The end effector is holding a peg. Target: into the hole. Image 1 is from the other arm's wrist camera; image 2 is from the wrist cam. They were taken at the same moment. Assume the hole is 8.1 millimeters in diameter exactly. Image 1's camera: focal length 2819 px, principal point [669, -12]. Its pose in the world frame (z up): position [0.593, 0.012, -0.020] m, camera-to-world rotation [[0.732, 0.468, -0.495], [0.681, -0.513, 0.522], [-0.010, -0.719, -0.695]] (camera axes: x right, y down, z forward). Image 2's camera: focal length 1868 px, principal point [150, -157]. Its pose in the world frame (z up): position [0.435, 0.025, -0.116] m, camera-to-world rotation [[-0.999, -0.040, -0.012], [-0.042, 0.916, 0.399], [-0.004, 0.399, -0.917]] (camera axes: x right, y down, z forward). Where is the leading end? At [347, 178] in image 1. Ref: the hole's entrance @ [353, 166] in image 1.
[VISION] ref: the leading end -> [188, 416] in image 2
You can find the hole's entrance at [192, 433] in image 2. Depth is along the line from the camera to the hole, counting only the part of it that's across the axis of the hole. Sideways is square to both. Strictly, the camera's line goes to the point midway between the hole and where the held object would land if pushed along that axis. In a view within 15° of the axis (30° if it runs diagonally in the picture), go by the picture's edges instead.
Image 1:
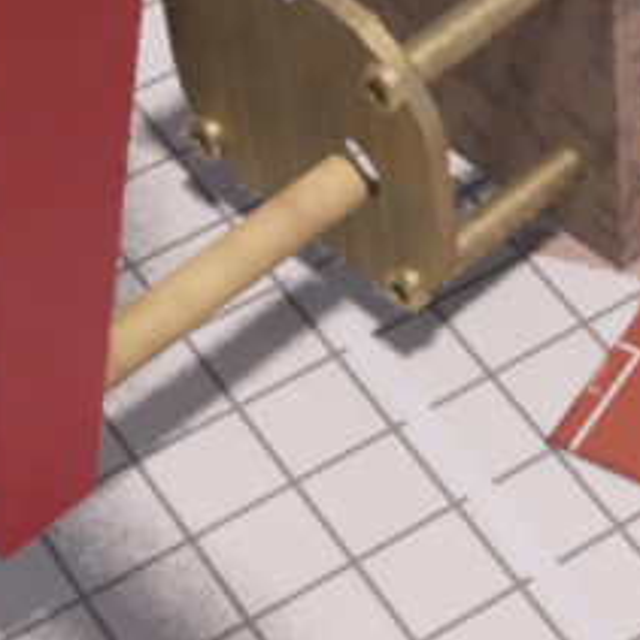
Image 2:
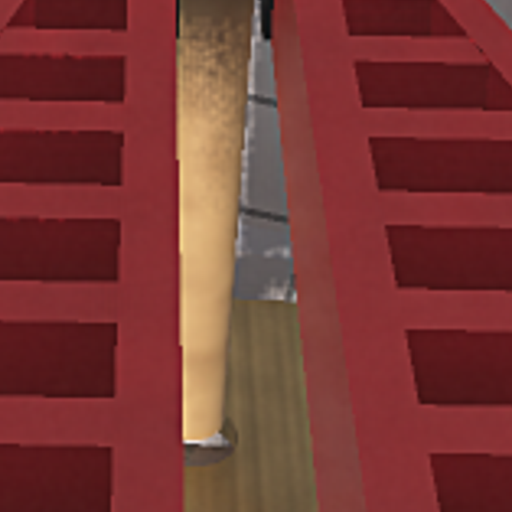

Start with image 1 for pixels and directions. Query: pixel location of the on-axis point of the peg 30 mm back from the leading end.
[129, 339]
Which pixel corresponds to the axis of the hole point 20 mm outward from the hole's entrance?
[210, 271]
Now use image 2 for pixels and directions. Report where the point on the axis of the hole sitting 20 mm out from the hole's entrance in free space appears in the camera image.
[204, 242]
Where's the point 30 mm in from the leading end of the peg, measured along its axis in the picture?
[207, 120]
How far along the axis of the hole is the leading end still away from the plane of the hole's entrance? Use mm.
1.2 mm
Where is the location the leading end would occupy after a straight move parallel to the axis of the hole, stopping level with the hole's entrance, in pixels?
[188, 427]
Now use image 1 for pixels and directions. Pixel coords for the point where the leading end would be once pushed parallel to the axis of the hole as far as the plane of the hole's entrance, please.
[356, 172]
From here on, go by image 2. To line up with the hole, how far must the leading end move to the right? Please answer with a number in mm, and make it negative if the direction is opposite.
0.4
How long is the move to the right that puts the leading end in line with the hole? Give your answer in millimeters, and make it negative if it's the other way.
0.4
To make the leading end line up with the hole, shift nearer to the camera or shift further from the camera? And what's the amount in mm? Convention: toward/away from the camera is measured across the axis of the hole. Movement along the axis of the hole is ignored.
nearer, 0.7 mm
